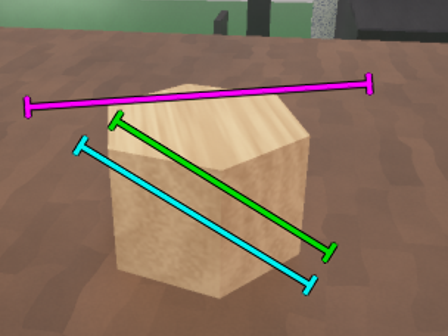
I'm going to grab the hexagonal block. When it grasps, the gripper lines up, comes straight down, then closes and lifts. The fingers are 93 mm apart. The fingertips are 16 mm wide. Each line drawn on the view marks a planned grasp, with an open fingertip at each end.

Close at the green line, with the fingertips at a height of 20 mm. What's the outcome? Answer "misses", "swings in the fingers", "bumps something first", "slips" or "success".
success
